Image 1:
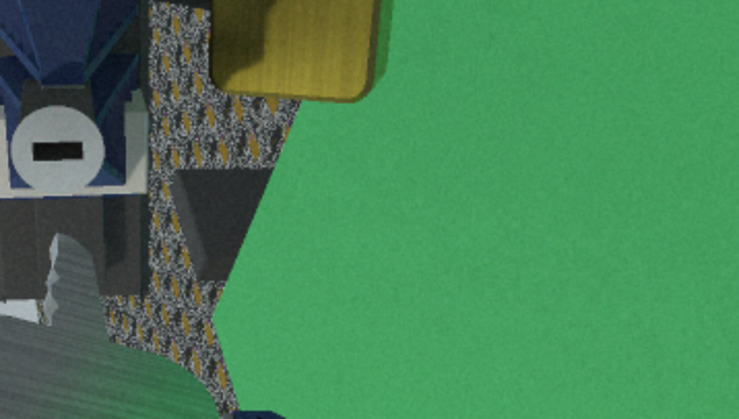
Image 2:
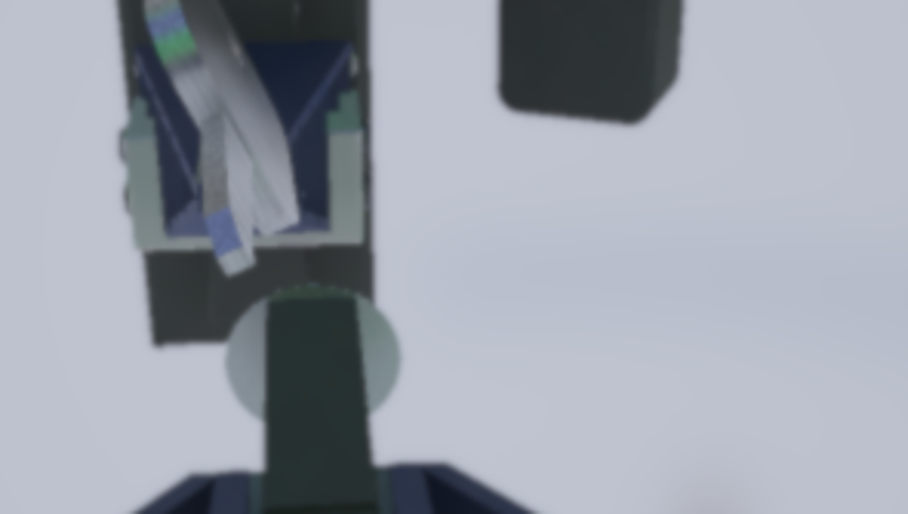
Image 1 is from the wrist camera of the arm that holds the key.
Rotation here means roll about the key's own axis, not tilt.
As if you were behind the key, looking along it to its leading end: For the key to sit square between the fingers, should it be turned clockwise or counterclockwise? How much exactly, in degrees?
counterclockwise, 23°
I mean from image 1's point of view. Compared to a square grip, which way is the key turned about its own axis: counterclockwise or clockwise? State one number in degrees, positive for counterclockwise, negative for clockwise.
-23
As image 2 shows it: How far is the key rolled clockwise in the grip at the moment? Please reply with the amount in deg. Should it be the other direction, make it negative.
-23
